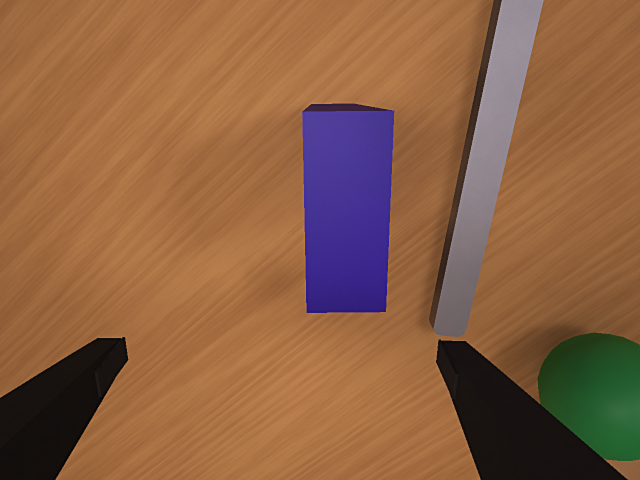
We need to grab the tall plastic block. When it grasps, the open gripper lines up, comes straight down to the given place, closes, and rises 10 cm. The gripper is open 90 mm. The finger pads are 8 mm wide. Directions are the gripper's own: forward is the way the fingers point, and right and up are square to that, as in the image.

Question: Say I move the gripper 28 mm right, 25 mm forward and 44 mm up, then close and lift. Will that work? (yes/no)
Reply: yes
